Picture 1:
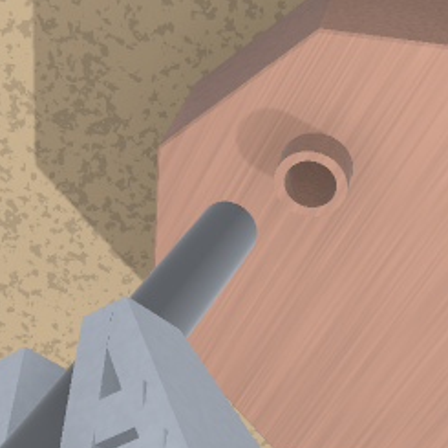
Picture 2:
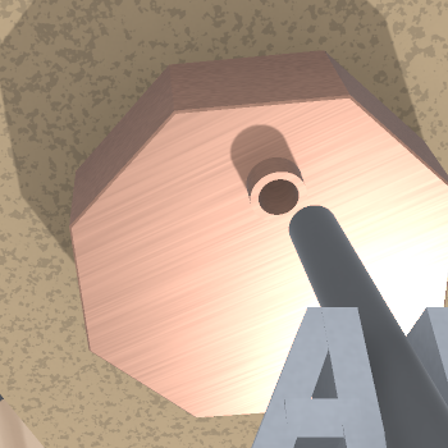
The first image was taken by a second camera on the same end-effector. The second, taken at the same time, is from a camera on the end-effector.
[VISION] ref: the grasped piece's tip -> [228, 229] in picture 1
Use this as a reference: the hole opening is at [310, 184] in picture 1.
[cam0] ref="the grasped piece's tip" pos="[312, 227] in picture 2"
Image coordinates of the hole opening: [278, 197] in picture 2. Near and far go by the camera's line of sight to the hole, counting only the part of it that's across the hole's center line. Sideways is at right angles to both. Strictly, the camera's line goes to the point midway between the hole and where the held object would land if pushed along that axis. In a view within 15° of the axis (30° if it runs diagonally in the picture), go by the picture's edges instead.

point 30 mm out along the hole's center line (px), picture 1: [267, 315]
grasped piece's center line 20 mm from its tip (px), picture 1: [164, 310]
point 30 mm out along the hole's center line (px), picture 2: [310, 301]
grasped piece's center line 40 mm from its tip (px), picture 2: [394, 387]
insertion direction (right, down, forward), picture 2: [0.00, -0.56, 0.83]
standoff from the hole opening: 25 mm
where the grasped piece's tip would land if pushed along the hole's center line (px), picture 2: [284, 148]
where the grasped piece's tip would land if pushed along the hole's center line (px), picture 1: [270, 129]
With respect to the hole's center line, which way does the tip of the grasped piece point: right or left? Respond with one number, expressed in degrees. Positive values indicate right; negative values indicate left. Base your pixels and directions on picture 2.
-2.8
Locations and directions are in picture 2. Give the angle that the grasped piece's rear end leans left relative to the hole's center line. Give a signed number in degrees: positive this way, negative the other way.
-2.8
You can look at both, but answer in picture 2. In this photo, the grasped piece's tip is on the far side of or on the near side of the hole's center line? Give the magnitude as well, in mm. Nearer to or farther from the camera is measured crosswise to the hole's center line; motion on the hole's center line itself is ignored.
near side, 8 mm
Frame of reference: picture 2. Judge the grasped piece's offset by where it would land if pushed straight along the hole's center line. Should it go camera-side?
No.
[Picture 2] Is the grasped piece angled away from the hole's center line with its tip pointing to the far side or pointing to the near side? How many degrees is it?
far side, 8.4°
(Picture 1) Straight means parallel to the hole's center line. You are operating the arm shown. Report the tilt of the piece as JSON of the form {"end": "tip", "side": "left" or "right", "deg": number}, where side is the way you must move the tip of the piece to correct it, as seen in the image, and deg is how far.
{"end": "tip", "side": "left", "deg": 7.3}
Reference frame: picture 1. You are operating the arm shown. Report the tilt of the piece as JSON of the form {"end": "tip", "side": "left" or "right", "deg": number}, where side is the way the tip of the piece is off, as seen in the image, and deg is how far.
{"end": "tip", "side": "right", "deg": 7.3}
